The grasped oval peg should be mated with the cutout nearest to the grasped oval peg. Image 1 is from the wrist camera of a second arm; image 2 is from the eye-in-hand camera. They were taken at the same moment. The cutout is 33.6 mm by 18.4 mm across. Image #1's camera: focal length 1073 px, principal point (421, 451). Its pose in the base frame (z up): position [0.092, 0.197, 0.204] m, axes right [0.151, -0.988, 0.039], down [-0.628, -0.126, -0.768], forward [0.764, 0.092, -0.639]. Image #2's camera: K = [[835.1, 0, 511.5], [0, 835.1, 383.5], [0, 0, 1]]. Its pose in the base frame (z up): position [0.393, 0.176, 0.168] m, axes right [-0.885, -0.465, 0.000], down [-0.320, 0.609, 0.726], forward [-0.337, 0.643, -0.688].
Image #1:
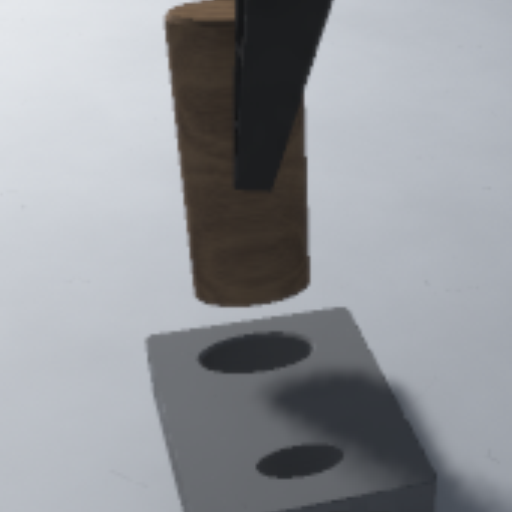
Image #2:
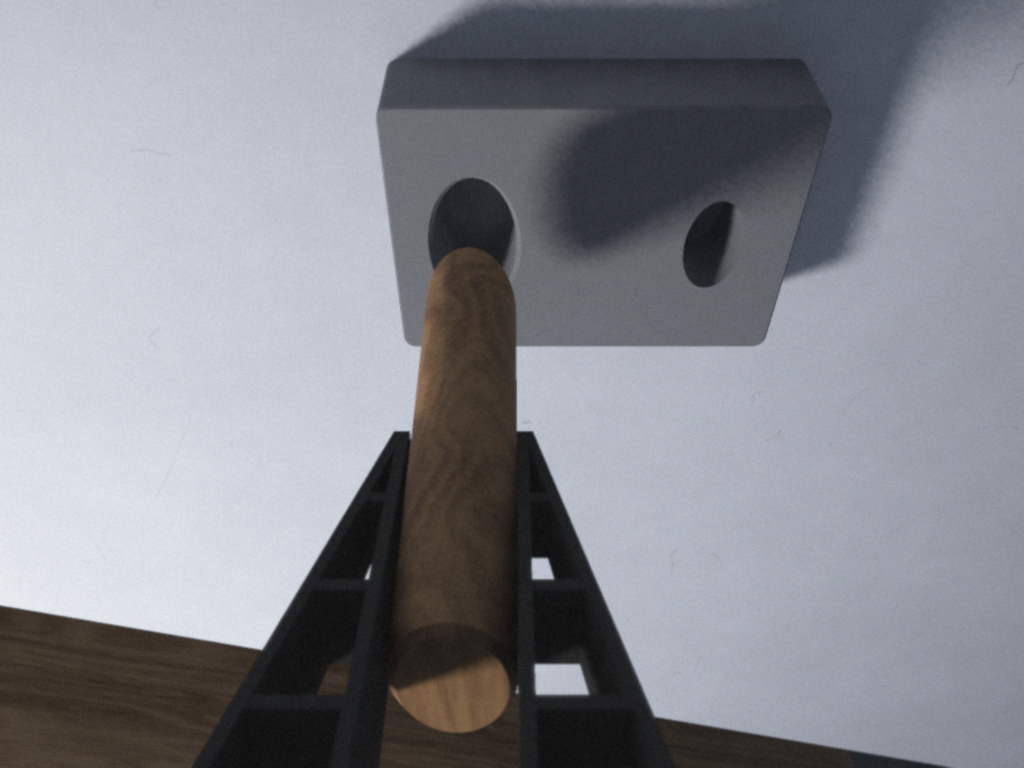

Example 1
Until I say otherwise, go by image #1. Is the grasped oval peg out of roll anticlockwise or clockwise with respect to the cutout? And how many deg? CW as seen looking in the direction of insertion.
0°
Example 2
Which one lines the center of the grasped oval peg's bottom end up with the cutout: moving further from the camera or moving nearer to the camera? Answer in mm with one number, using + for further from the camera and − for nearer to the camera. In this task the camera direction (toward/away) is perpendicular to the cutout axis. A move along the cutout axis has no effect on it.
0.0
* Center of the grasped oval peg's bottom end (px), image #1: (253, 291)
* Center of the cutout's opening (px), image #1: (257, 352)
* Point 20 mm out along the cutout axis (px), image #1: (253, 294)
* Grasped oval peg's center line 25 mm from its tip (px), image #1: (247, 211)
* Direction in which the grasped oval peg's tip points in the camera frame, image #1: [-0.04, 0.77, 0.64]
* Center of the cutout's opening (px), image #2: (474, 246)
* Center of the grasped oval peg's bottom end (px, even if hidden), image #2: (471, 310)
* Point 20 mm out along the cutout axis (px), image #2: (471, 306)
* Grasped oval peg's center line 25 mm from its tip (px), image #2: (466, 401)
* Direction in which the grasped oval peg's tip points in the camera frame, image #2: [0.00, -0.72, 0.69]
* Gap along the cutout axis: 21.1 mm
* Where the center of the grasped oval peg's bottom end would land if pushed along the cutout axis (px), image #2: (474, 246)
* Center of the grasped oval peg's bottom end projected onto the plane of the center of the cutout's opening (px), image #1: (257, 352)
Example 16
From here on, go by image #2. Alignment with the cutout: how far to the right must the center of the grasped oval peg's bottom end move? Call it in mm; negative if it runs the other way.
0.0
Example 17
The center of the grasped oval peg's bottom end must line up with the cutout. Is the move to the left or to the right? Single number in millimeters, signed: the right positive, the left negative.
0.0
